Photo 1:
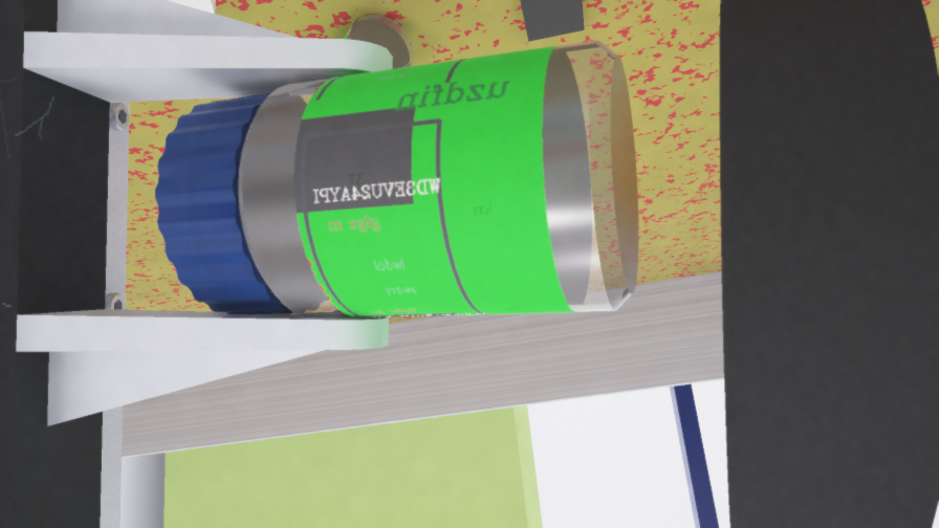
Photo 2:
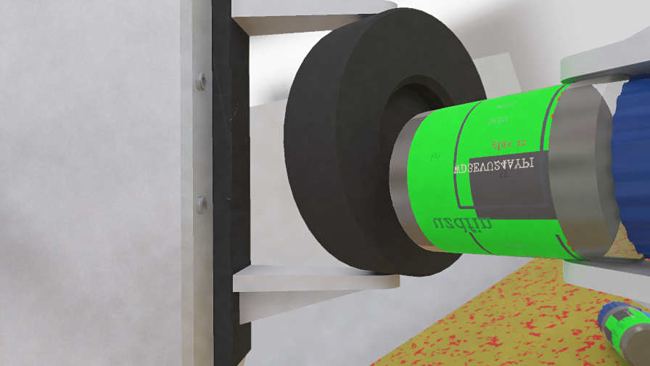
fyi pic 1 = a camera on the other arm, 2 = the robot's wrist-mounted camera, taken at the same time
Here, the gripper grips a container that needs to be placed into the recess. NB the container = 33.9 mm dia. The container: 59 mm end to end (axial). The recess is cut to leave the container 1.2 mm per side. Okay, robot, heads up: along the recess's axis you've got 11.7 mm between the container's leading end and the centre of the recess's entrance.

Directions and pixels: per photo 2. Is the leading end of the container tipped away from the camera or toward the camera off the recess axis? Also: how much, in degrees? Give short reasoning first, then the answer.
If it were straight, the container would be seen about 55° from end-on
It's seen about 52° from end-on
Its back end leans 55 - 52 = 3° toward the camera, so its leading end points away from the camera
=> 3 degrees away
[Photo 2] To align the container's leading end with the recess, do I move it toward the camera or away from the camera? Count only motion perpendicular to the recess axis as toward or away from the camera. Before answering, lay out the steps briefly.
Photo 2: leading end at [430, 181], recess at [426, 146]
Photo 1: leading end at [626, 176], recess at [728, 257]
Let g be the gap along the axis, d the offset away from photo 2's camera, and s the offset downward in photo 2
s ≈ 9.4 mm
In photo 2 it looks 0.2 mm out along the axis: 0.82 g + 0.58 d - 0.02 s = 0.2
In photo 1 it looks 12.0 mm out along the axis: 1.0 g - 0.02 d = 12.0
Solving: g = 11.7 mm, d = -15.8 mm
=> Away
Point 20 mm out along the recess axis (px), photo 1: [587, 260]
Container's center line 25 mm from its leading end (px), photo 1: [441, 191]
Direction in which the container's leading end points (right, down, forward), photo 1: [0.95, -0.05, -0.31]
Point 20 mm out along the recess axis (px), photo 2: [491, 139]
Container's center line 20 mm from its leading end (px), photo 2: [504, 176]
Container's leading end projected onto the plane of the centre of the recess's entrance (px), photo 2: [392, 182]
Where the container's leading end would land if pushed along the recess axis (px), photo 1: [724, 170]
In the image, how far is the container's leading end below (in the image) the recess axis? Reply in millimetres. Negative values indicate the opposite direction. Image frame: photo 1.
-11.3
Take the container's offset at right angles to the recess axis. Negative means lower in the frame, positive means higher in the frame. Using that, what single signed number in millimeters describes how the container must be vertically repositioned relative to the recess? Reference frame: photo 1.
-11.3 mm
